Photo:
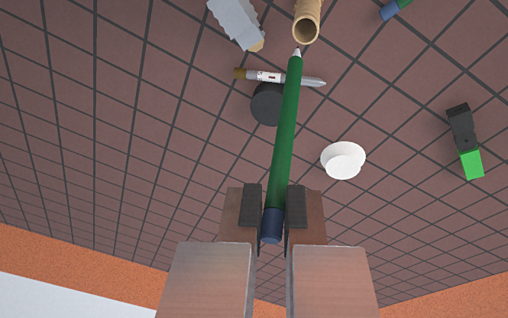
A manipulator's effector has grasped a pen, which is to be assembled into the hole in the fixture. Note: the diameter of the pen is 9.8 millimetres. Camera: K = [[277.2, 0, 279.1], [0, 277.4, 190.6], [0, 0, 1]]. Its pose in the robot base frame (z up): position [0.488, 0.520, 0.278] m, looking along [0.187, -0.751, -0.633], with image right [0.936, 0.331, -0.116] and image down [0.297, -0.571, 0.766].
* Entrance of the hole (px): [305, 30]
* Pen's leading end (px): [298, 46]
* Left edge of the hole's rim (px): [294, 29]
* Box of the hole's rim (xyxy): [293, 18, 316, 42]
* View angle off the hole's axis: 20°
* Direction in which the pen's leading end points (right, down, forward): [0.12, -0.86, 0.50]
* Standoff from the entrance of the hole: 2.9 mm
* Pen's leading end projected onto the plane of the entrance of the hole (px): [298, 44]
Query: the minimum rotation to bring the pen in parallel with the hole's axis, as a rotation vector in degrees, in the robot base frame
[-9, -3, 0]
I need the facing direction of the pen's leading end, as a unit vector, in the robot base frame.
[-0.05, 0.15, -0.99]
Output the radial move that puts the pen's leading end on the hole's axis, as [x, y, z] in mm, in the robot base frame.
[1.0, 9.6, 0.0]
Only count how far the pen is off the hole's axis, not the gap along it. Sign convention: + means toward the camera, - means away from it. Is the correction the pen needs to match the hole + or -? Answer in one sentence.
The correction is +.
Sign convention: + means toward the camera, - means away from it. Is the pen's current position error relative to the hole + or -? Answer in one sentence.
The error is -.
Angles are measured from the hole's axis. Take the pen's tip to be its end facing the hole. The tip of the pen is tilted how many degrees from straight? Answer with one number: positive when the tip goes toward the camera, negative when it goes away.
+9°
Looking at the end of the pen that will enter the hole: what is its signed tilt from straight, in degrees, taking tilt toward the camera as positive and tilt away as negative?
9°
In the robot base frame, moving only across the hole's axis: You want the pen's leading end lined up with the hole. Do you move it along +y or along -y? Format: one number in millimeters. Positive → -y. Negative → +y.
-9.6
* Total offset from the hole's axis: 9.7 mm
